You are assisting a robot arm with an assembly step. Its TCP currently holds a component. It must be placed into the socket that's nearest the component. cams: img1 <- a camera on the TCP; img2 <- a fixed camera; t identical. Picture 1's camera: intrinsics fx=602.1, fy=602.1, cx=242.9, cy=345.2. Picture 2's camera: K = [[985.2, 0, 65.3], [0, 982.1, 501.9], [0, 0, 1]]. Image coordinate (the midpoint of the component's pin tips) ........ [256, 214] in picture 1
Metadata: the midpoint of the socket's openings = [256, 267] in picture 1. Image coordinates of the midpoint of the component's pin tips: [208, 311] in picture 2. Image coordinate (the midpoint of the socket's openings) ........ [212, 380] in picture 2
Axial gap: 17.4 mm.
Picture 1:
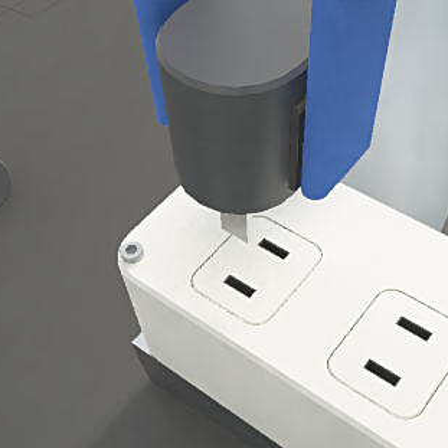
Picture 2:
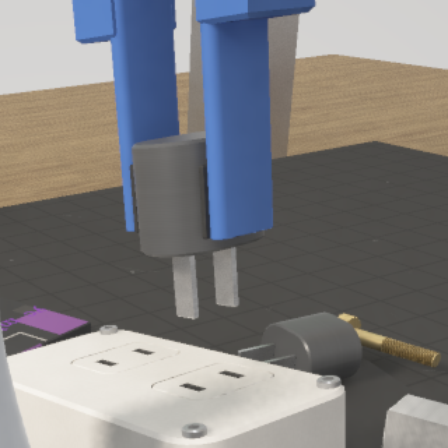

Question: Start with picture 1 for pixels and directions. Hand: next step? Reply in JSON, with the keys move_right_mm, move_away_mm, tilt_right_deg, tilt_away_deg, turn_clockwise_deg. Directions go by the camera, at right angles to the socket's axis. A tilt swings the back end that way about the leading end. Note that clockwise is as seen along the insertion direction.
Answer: {"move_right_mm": -0.2, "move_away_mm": 0.1, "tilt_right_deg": -1, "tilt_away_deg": 1, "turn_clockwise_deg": 1}
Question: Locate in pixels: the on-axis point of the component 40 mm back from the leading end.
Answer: [254, 20]
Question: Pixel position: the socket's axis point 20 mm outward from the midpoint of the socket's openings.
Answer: [255, 204]
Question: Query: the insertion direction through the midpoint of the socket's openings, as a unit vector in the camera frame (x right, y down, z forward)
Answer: [0.04, 0.49, 0.87]
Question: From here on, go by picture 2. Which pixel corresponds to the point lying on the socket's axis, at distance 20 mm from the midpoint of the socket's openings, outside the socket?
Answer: [207, 300]
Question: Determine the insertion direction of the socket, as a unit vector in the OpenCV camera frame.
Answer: [0.11, 0.91, 0.40]
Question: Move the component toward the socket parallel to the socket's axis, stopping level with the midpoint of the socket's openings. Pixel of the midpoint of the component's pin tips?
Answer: [211, 380]
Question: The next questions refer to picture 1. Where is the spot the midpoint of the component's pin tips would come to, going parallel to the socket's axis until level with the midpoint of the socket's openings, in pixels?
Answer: [257, 267]
